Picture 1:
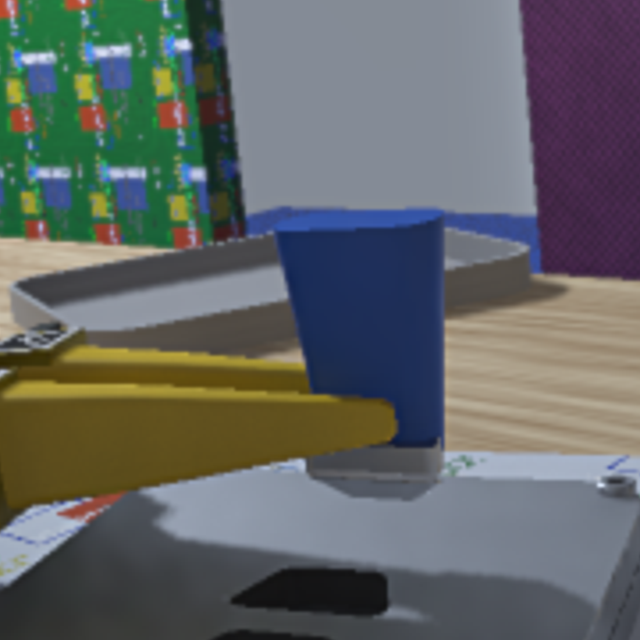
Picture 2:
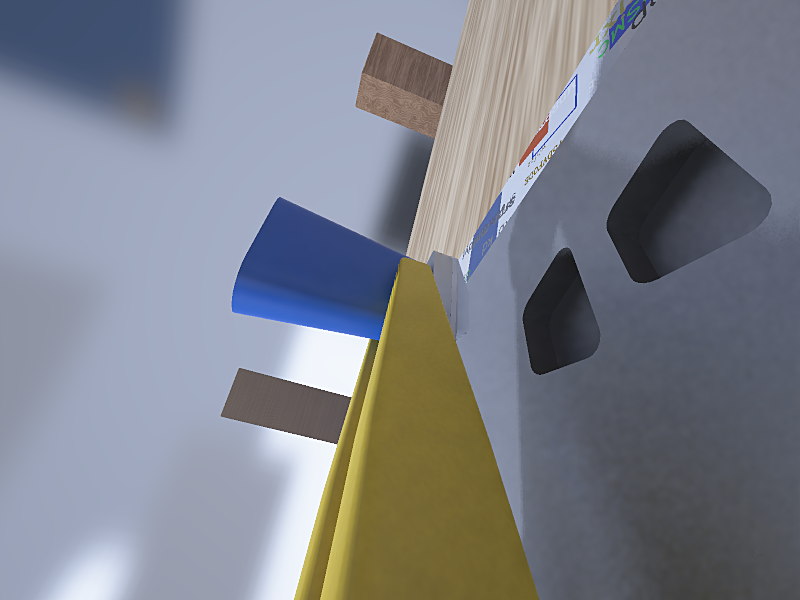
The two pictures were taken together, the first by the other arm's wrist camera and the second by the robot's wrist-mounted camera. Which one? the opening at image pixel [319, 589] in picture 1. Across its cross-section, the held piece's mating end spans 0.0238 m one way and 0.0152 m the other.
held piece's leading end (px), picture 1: (388, 490)
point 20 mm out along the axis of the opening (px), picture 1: (306, 473)
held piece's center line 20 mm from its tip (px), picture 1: (375, 378)
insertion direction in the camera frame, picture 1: [0.13, 0.98, 0.16]
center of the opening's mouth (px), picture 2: (552, 316)
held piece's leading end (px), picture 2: (460, 318)
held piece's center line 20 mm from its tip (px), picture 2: (380, 292)
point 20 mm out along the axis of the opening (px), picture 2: (459, 285)
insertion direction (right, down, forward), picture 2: [0.94, 0.30, 0.17]
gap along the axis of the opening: 11.7 mm
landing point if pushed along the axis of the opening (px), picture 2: (505, 332)
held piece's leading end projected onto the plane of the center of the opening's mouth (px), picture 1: (395, 555)
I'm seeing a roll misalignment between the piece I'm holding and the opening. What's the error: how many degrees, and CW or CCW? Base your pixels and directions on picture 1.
4.4° CW
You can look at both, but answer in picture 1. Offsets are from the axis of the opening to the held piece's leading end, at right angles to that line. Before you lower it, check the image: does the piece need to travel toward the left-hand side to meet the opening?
Yes
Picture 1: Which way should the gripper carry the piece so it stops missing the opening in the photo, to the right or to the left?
It should carry it to the left.
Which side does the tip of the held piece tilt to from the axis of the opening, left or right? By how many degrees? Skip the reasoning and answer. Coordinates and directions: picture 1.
1.0 deg right
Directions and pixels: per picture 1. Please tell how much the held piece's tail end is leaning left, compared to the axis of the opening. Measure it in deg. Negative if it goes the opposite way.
1.0
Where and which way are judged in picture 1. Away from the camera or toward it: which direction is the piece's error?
Away from the camera.
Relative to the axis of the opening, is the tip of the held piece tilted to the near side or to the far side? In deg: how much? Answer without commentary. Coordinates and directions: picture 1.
1.1 deg to the far side
